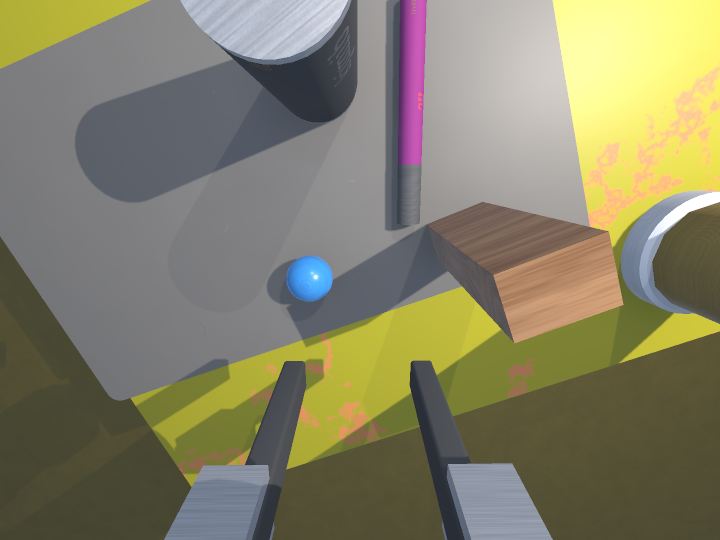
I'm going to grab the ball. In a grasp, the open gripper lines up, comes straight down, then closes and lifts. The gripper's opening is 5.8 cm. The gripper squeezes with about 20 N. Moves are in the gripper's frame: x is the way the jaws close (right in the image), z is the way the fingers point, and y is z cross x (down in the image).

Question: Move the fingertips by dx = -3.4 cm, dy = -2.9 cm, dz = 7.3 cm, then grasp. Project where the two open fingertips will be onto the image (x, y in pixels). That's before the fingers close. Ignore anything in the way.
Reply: (273, 283) and (351, 283)

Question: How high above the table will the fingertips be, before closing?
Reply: 1.2 cm

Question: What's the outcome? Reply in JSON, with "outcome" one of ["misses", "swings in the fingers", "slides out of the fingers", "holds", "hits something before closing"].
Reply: {"outcome": "holds"}

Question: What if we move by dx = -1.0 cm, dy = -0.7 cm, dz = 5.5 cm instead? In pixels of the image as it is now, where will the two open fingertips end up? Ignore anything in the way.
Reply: (302, 320) and (384, 320)

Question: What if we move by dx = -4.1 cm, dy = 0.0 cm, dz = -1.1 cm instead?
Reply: (223, 387) and (334, 386)

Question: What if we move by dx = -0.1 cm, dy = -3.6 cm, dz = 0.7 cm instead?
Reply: (303, 310) and (409, 309)

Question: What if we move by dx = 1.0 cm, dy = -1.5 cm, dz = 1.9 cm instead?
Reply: (327, 333) and (423, 333)
